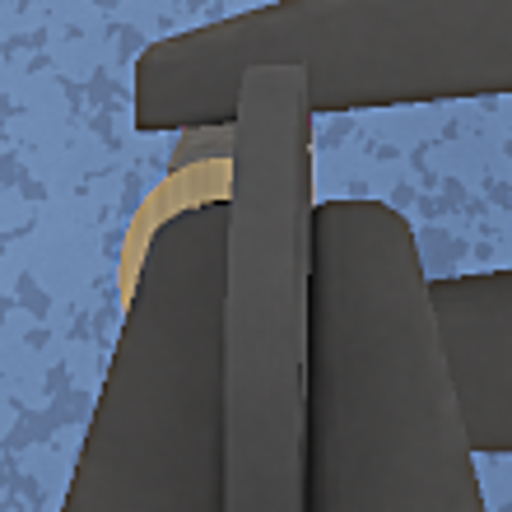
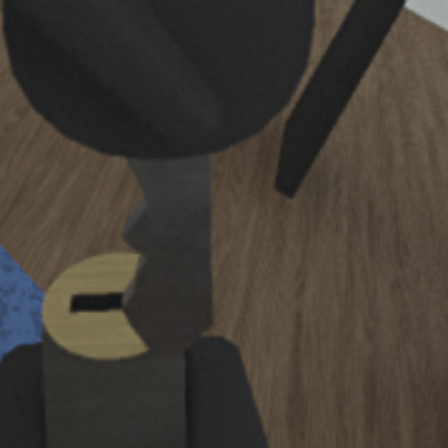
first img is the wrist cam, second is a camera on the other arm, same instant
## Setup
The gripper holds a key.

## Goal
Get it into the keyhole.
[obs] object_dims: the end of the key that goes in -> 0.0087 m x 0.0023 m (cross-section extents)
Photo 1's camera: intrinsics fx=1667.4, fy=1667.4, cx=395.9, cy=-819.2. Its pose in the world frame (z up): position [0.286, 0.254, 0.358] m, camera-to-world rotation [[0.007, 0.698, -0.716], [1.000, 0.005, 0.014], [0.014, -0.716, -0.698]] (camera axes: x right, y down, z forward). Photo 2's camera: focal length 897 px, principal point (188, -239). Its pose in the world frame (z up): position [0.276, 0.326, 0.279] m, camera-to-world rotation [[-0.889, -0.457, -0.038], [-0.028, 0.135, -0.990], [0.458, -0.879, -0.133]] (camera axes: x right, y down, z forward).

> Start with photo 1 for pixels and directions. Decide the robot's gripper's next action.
Move the key 4.5 mm left and 6.8 mm away from the camera. Then slide it straight in.
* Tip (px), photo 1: (300, 183)
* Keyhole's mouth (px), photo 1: (219, 270)
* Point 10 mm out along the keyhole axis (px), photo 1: (206, 318)
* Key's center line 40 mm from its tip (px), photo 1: (269, 396)
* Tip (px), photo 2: (167, 345)
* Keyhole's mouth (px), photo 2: (114, 302)
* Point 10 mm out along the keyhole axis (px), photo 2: (111, 211)
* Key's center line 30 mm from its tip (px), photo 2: (160, 45)
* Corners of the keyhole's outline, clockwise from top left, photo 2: (71, 294), (159, 290), (159, 309), (68, 313)
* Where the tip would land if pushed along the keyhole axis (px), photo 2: (167, 347)
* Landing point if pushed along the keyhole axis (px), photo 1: (300, 182)
